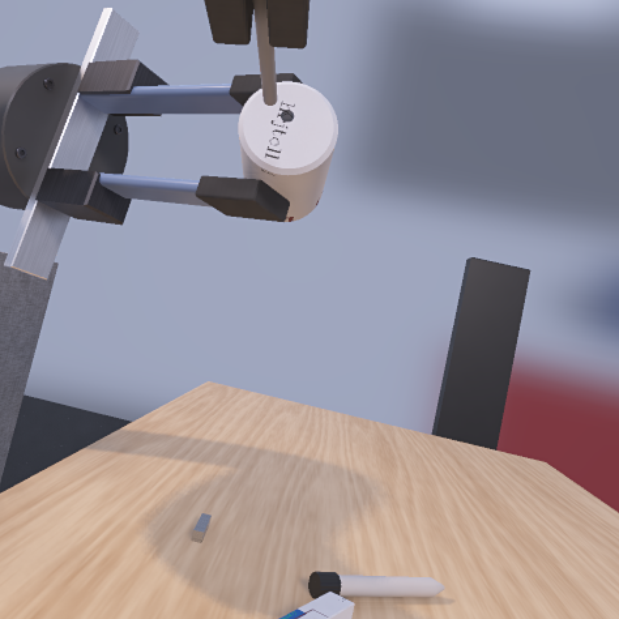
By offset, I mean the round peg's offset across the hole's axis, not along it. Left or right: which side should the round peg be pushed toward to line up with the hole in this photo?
right

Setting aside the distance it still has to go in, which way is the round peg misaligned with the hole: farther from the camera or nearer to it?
Nearer

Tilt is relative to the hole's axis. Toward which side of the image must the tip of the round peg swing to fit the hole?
Left
